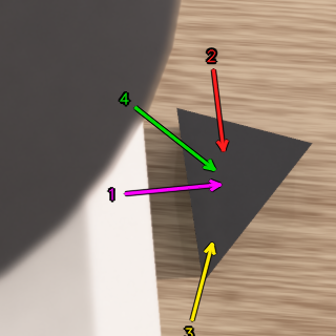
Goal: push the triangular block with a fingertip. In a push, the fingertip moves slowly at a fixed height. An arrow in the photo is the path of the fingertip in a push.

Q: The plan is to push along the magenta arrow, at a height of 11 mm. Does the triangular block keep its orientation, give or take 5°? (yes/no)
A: yes
